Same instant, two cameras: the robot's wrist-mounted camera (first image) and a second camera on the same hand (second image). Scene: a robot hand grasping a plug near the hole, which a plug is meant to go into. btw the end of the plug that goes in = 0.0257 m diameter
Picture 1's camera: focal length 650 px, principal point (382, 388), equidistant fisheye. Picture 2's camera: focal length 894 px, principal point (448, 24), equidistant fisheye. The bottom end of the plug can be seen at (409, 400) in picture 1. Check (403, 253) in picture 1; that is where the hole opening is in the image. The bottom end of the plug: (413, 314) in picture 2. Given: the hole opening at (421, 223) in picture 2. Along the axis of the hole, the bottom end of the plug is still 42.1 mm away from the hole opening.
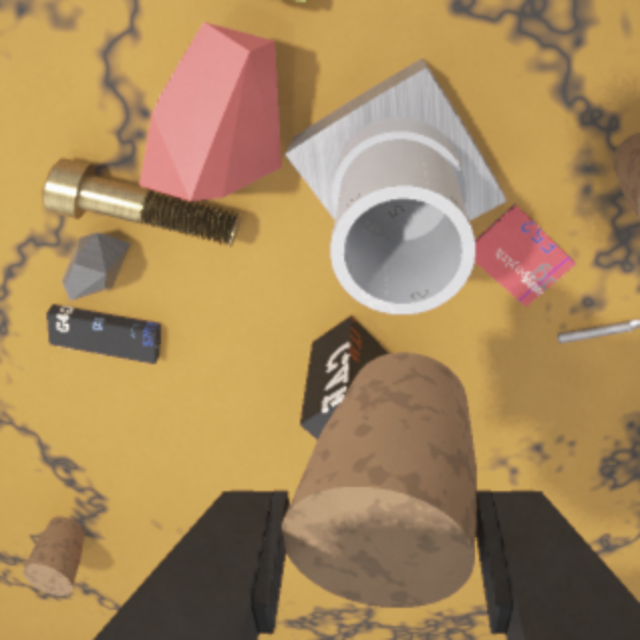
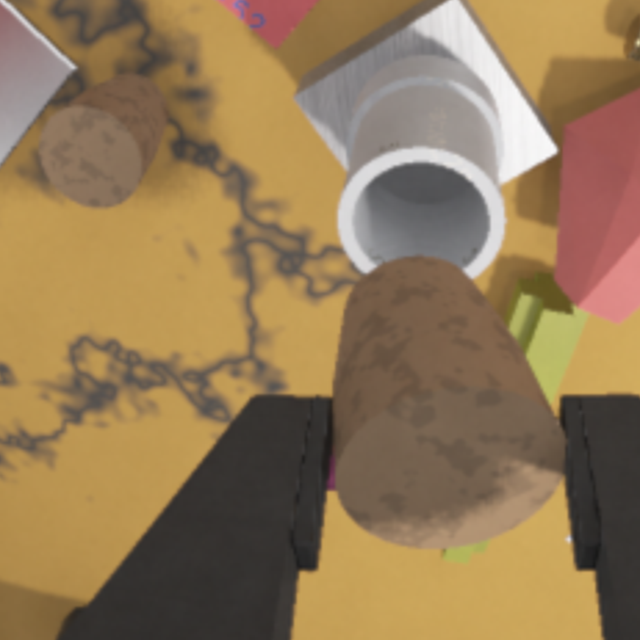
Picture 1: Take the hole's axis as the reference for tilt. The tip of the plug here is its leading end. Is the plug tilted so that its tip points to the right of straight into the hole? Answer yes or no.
yes
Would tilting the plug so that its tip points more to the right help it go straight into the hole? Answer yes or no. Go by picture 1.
no
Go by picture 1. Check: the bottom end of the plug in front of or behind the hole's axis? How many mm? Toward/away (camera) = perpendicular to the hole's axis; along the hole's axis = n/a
7.4 mm behind
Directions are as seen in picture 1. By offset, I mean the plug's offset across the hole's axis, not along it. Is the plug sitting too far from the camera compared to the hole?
Yes
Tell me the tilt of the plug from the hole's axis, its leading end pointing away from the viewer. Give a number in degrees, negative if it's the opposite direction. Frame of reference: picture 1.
+1
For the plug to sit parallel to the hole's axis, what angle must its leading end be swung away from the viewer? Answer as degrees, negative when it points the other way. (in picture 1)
-1
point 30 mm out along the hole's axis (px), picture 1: (407, 327)
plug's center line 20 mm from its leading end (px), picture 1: (391, 481)
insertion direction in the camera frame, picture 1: [0.00, -0.63, 0.78]
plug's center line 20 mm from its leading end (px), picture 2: (434, 400)
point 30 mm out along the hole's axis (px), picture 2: (417, 310)
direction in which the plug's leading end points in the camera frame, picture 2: [-0.17, -0.27, 0.95]
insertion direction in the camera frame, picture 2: [0.00, -0.27, 0.96]
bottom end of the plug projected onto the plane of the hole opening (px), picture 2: (420, 189)
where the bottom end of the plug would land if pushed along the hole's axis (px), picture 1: (403, 282)
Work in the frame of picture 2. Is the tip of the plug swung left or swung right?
It's swung left.
